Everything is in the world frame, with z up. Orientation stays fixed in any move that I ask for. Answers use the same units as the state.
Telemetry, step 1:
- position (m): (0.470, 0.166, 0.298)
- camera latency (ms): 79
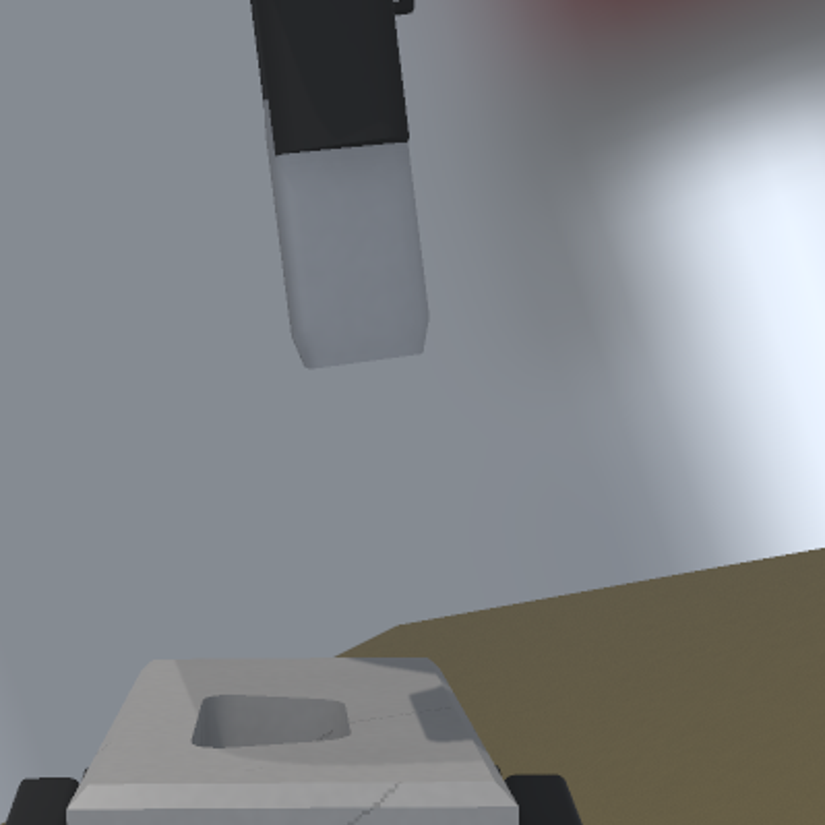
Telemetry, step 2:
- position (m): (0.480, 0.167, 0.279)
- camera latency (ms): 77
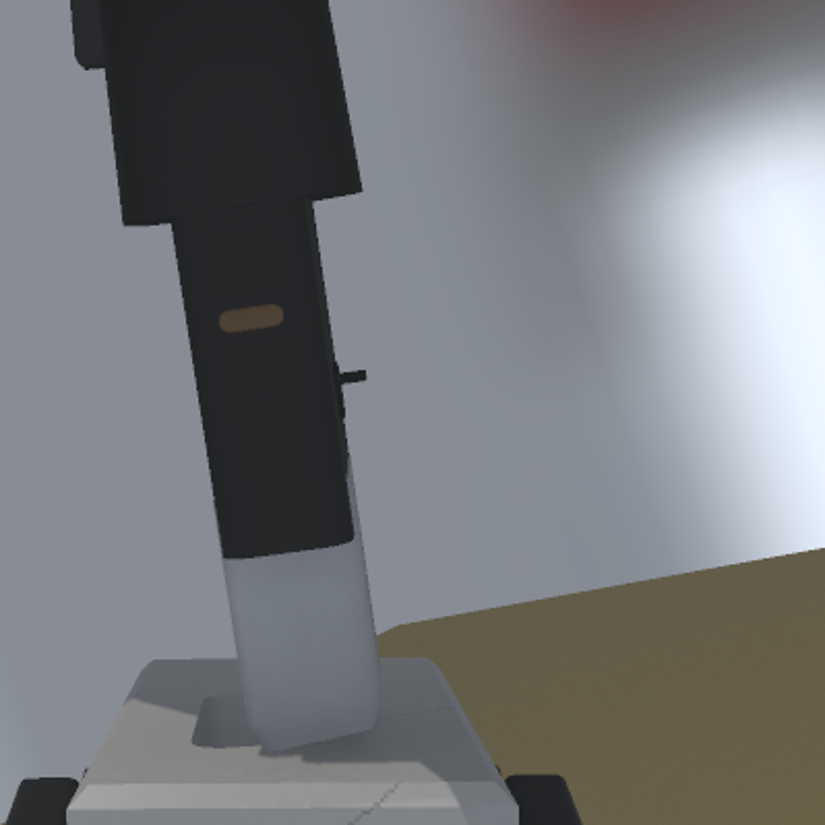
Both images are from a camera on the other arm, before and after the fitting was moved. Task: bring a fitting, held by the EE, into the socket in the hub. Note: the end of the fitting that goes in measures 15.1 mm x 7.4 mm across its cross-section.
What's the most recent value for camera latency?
77 ms
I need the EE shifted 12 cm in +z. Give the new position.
(0.480, 0.167, 0.399)
